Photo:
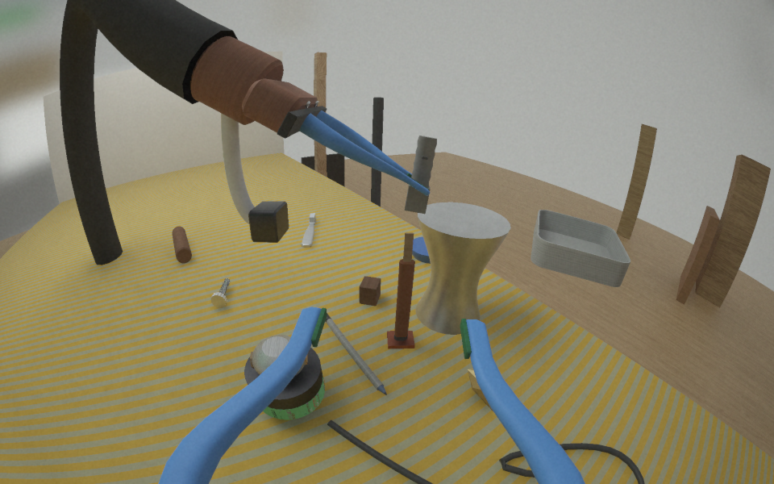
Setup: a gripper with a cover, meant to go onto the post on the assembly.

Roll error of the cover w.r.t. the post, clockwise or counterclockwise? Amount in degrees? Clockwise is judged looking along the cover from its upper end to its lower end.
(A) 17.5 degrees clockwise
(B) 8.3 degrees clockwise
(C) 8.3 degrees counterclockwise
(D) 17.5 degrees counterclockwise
B

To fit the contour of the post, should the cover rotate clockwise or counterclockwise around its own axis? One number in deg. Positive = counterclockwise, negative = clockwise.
8.3

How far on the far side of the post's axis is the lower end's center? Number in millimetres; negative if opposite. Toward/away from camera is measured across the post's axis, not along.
10.1

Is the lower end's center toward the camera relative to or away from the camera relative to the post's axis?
Away

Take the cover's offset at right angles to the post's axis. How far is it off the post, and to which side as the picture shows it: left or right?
2.9 mm to the right

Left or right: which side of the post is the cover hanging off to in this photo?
right

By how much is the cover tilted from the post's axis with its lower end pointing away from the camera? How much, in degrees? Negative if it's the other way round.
-2.3

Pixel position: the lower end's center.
[414, 210]

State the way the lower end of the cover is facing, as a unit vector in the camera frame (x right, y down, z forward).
[-0.14, 0.90, 0.42]

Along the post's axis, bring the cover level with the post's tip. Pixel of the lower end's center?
[413, 228]
